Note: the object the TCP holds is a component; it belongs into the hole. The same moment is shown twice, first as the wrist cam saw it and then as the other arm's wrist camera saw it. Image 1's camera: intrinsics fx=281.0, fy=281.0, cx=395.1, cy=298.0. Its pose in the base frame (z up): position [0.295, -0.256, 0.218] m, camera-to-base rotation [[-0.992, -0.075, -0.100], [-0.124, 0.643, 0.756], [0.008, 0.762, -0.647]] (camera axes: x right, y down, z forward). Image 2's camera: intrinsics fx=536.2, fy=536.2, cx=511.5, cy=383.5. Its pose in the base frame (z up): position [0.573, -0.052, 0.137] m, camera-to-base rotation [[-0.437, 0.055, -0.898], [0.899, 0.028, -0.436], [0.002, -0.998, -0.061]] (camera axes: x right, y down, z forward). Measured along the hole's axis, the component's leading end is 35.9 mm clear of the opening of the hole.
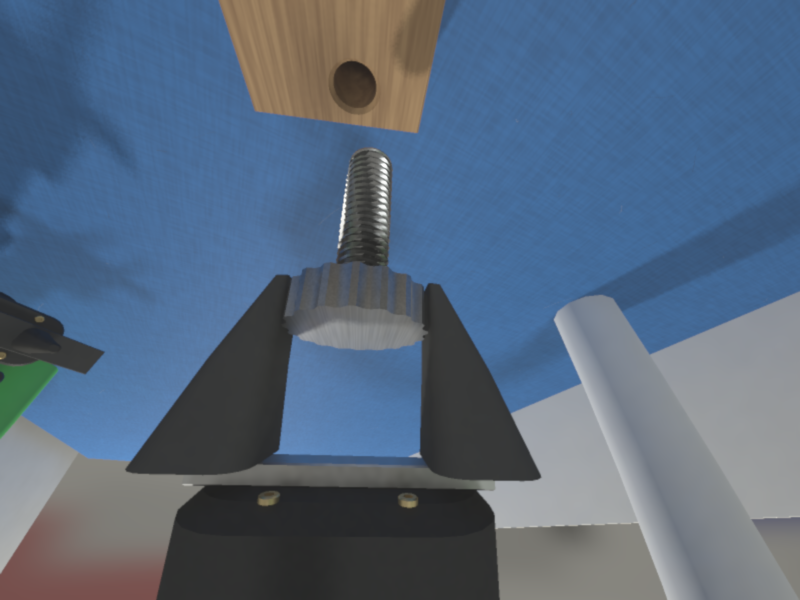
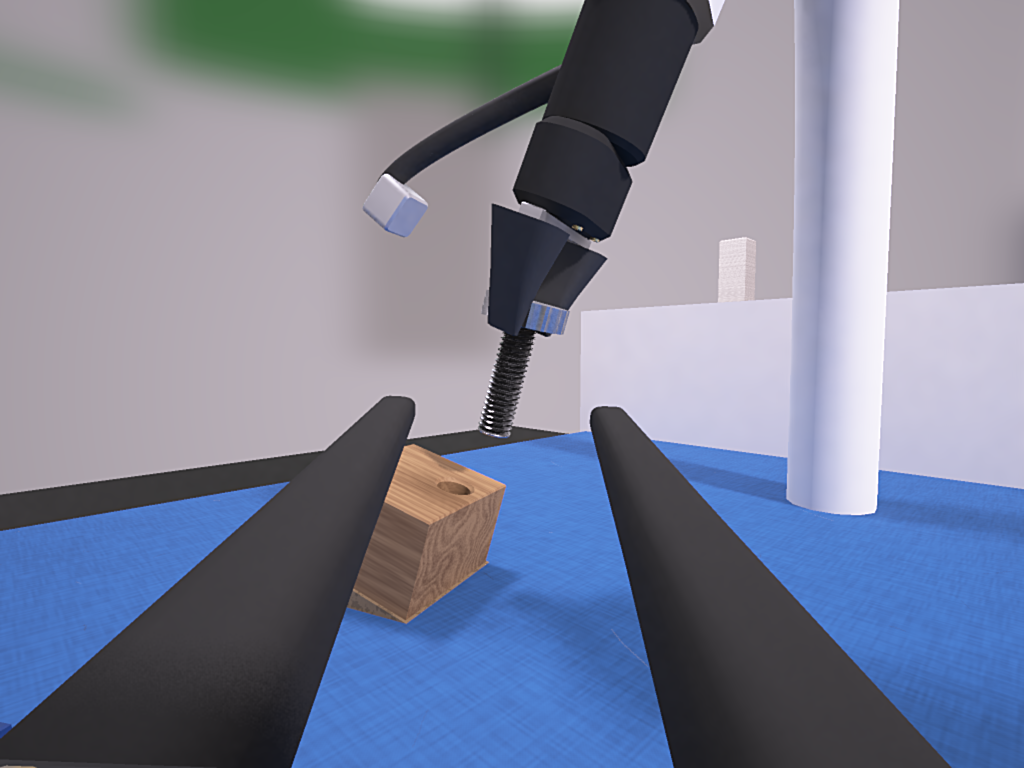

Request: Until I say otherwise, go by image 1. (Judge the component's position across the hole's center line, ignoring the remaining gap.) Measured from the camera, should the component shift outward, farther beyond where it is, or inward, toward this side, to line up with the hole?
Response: Inward

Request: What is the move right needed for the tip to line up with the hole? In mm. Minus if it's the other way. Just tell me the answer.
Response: -11.3

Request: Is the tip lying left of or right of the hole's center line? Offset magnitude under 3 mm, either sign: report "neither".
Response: Right
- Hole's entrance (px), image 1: (354, 88)
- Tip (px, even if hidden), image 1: (371, 165)
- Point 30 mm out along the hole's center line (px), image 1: (348, 131)
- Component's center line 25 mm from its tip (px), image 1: (367, 208)
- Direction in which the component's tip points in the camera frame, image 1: [0.03, -0.91, 0.41]
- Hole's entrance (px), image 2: (454, 485)
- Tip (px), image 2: (493, 432)
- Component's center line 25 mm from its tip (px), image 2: (504, 391)
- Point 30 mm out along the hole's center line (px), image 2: (466, 438)
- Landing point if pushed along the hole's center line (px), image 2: (478, 488)
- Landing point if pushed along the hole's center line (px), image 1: (375, 114)

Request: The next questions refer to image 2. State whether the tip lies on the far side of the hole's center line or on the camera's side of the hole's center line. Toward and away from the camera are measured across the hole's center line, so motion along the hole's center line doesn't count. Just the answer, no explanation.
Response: Far side
